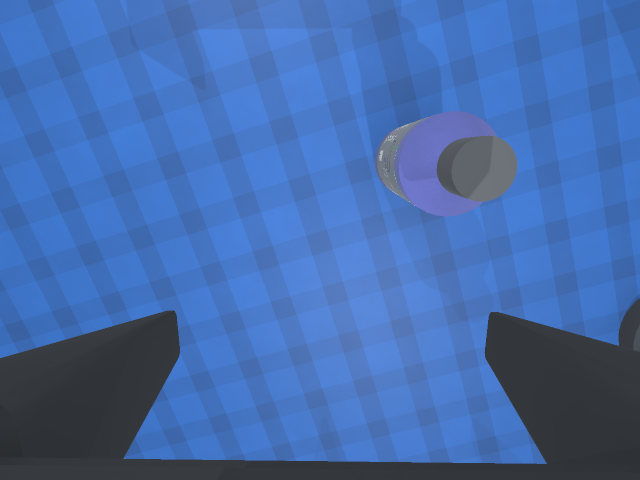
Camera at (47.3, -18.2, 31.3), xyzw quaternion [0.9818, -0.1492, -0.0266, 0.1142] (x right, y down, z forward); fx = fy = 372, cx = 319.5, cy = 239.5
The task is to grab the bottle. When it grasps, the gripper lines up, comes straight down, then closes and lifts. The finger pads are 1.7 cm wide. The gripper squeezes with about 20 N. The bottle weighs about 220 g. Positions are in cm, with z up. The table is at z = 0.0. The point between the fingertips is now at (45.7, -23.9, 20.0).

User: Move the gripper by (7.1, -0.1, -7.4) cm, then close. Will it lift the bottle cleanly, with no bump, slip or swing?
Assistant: No.

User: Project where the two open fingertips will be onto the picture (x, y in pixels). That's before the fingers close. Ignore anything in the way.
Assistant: (362, 230) and (564, 230)

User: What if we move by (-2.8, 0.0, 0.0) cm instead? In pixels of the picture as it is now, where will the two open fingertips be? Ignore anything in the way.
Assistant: (103, 354) and (404, 356)

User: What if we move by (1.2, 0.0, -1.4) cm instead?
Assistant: (223, 305) and (503, 307)
